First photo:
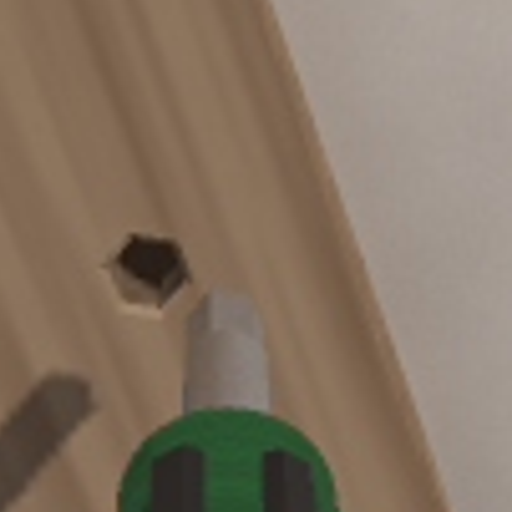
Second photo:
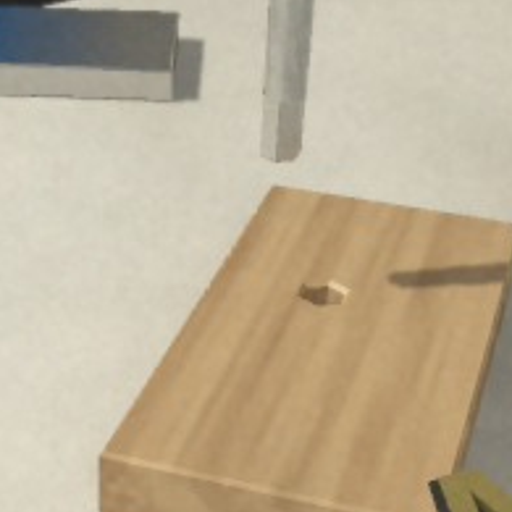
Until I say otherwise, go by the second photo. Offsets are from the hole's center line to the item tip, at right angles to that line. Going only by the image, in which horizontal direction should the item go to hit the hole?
Rightward
